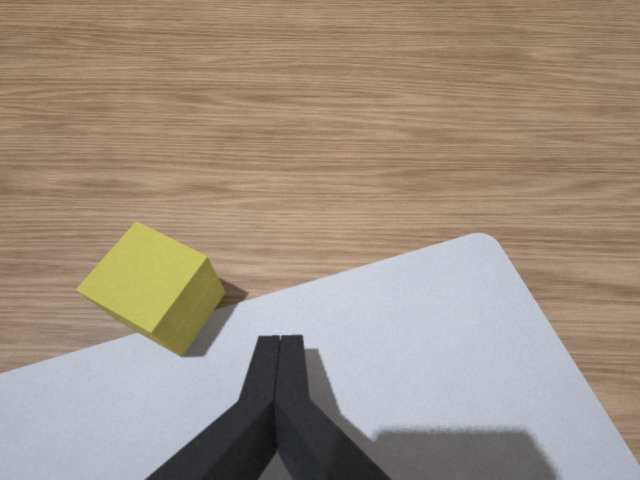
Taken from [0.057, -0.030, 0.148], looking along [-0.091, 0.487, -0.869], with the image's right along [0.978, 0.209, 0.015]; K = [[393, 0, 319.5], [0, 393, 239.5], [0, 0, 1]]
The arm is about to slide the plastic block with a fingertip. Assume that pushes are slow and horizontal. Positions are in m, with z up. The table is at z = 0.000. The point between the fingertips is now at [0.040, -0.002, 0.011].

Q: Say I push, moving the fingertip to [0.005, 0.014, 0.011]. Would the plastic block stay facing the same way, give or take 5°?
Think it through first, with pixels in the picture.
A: The push goes from [281, 359] to [199, 295].
In the picture, it goes mostly left.
The center of mass is at [159, 291]. Projected to the push's height, it's at [163, 295].
The push's line passes above the center of mass.
Pushing left, above the center of mass, turns it counterclockwise.
Answer: No.
